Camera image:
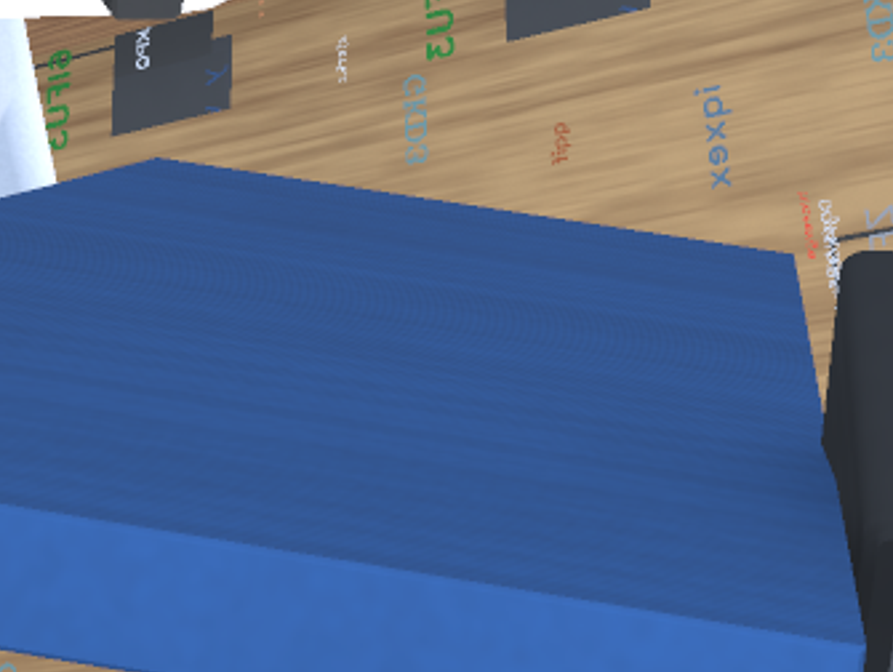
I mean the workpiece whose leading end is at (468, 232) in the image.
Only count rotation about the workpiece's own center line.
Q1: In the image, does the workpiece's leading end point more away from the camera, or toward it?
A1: Away
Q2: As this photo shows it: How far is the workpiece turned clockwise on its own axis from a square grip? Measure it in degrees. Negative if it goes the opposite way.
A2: 7
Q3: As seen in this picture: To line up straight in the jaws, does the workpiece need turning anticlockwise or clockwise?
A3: Anticlockwise
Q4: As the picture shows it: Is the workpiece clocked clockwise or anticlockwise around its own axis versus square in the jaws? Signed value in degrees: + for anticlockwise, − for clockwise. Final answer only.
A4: -7
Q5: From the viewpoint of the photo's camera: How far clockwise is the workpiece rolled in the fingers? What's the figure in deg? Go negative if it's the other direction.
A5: 7
